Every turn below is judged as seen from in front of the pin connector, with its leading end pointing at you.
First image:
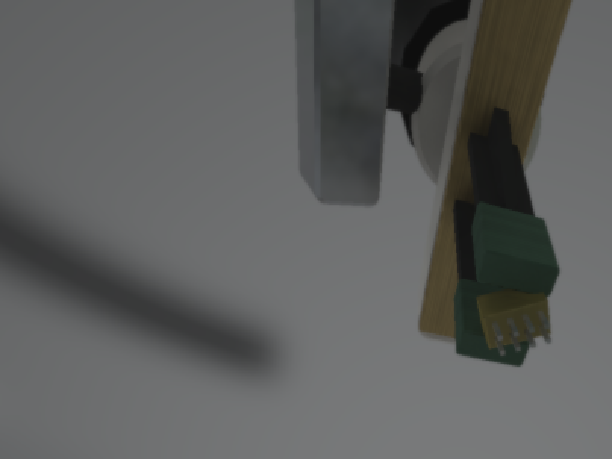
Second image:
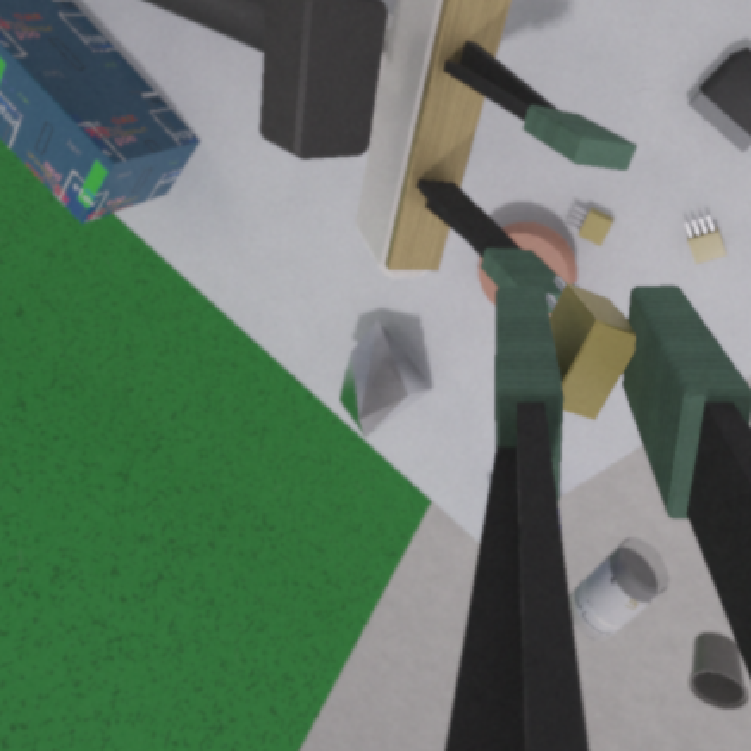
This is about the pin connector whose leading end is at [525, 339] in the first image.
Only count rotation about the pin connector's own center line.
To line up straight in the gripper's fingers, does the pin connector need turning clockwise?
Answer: yes
